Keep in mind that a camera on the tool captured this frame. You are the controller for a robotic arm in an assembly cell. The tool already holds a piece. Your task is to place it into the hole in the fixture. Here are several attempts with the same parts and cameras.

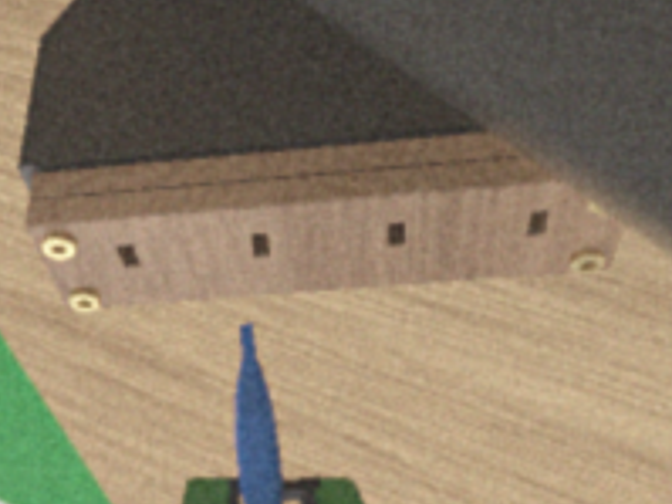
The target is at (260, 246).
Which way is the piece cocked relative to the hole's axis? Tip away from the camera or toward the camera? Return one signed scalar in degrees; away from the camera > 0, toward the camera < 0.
5
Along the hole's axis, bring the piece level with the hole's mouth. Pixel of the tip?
(245, 245)
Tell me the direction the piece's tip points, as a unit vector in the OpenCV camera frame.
[-0.06, -0.74, 0.67]

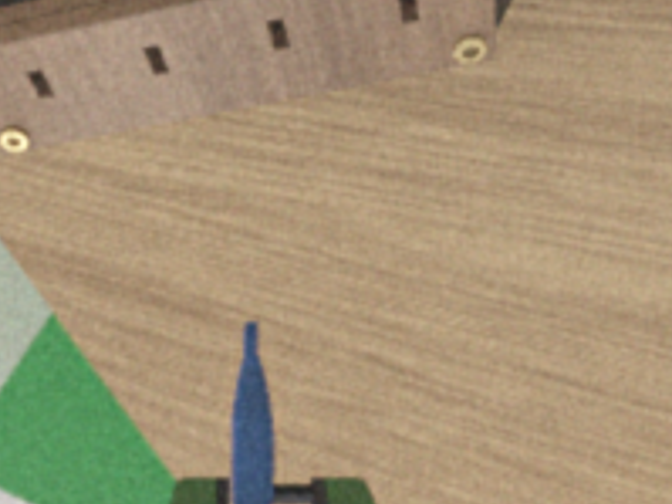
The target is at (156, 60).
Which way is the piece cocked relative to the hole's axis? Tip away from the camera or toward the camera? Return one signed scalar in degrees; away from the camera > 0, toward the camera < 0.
0
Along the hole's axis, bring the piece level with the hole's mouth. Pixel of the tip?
(248, 109)
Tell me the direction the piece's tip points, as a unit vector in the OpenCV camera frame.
[0.01, -0.77, 0.64]

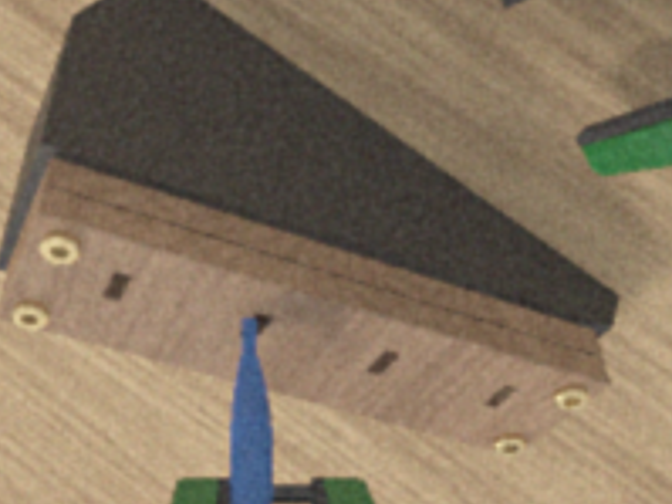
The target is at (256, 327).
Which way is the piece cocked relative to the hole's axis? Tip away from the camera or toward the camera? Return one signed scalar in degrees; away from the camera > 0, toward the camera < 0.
-6
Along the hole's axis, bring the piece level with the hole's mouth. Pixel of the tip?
(248, 324)
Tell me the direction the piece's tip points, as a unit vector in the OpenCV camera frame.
[0.00, -0.80, 0.60]

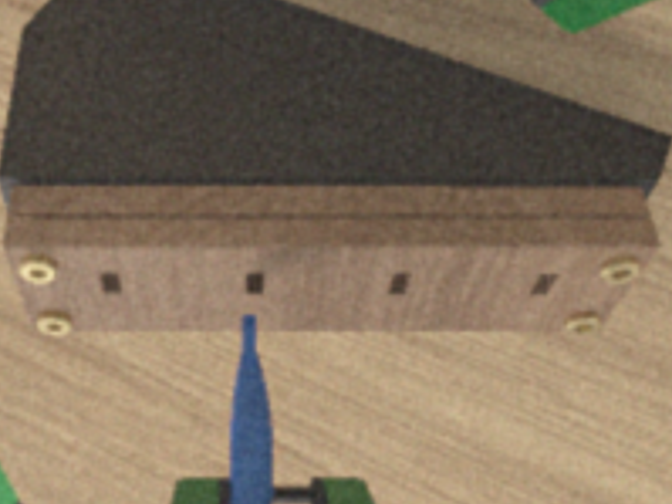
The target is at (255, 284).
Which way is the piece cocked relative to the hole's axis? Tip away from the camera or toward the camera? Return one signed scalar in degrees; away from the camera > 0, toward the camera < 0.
0
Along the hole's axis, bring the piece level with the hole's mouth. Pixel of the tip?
(247, 288)
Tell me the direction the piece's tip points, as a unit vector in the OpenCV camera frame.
[0.00, -0.82, 0.57]

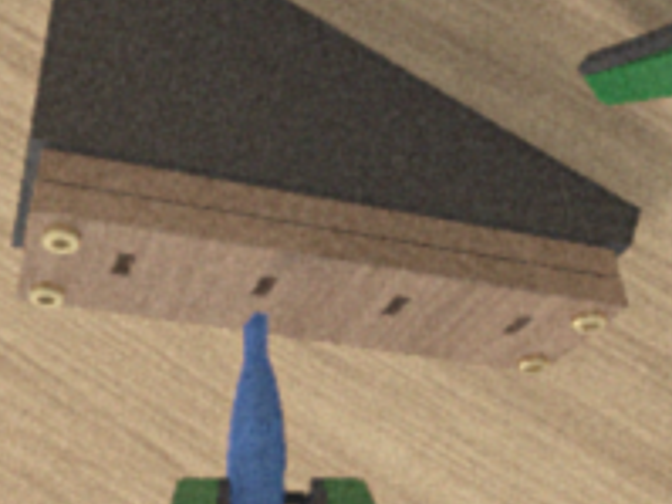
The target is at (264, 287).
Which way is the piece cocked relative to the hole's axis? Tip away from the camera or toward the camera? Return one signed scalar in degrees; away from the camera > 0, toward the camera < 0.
-4
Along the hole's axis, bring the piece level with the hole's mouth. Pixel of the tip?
(254, 278)
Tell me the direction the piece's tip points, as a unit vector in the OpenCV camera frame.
[0.02, -0.86, 0.51]

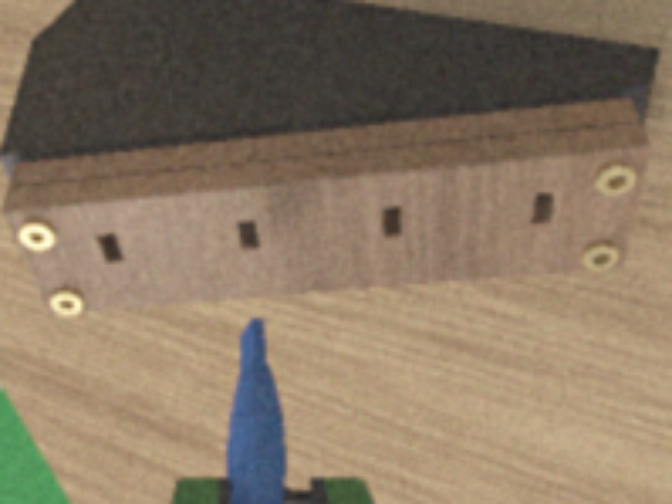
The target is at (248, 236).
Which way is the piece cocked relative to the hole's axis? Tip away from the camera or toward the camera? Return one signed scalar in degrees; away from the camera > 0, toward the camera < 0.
-7
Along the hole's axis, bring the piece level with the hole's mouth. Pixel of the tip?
(252, 264)
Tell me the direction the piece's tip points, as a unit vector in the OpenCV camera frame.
[0.00, -0.80, 0.60]

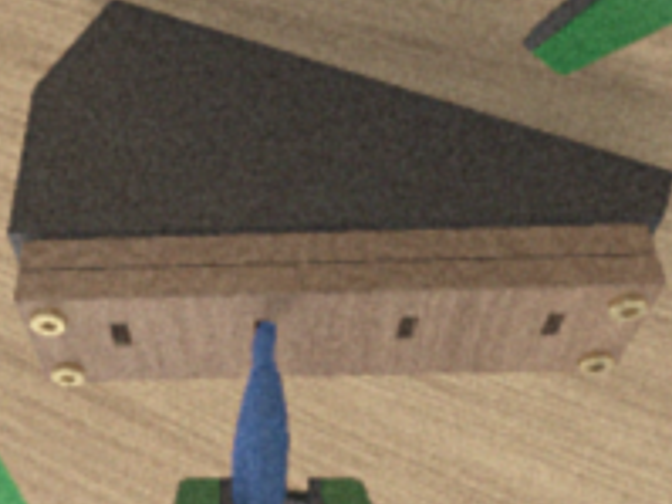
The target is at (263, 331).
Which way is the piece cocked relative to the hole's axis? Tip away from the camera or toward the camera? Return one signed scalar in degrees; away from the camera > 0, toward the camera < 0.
3
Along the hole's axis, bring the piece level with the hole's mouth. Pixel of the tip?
(263, 324)
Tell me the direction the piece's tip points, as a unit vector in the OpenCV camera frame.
[0.06, -0.77, 0.64]

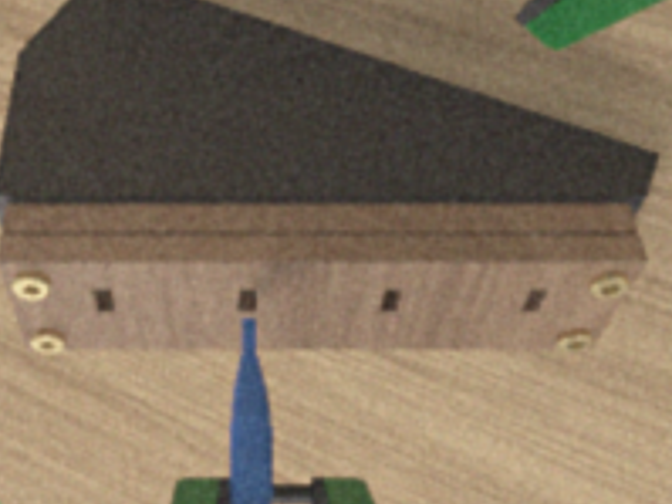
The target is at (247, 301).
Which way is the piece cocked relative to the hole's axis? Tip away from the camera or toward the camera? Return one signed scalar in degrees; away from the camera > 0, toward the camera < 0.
0
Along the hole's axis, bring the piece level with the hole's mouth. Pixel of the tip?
(247, 301)
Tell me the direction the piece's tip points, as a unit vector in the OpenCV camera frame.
[0.00, -0.80, 0.60]
